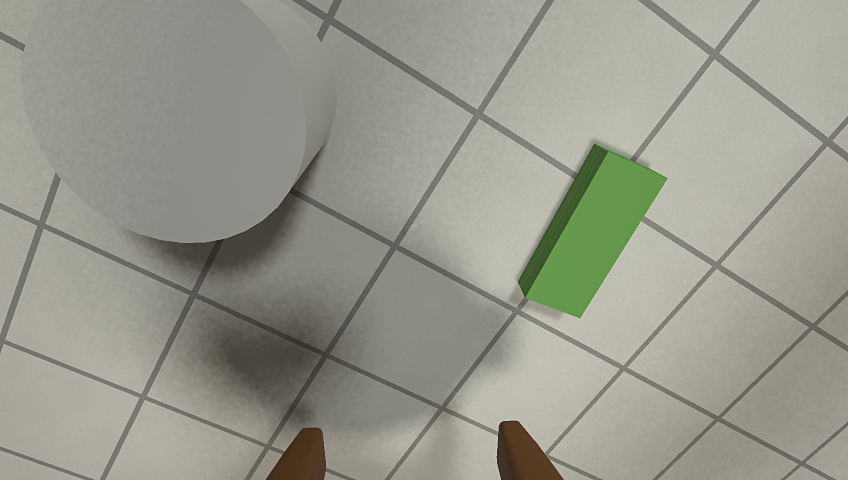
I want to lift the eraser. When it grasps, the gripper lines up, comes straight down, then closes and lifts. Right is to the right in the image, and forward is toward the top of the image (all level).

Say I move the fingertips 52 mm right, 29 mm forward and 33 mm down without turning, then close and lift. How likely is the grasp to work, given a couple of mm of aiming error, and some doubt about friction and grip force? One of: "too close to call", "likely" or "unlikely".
too close to call
